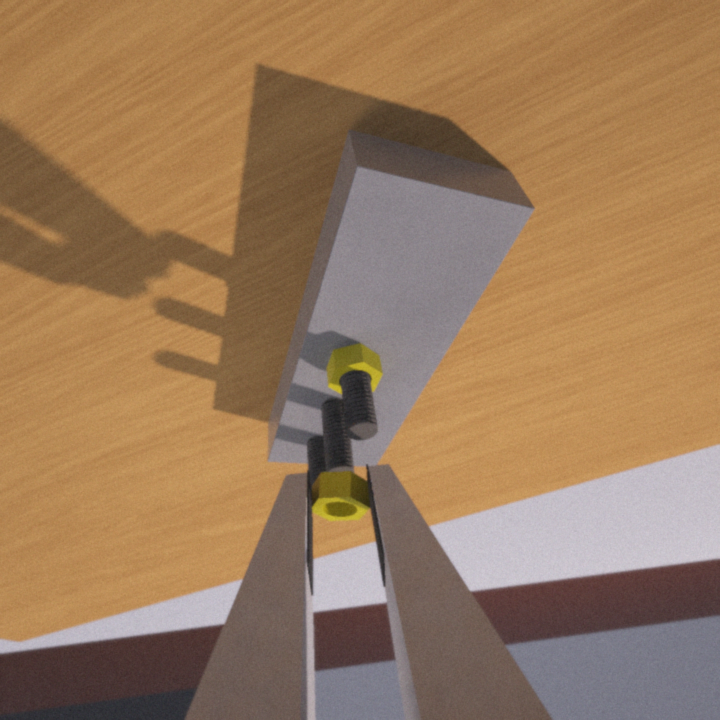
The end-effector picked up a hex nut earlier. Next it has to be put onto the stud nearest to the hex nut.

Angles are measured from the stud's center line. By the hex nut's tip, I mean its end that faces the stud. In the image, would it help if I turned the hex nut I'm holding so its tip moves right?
No
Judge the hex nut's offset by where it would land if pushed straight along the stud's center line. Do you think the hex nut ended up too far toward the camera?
Yes
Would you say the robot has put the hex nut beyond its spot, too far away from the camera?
No
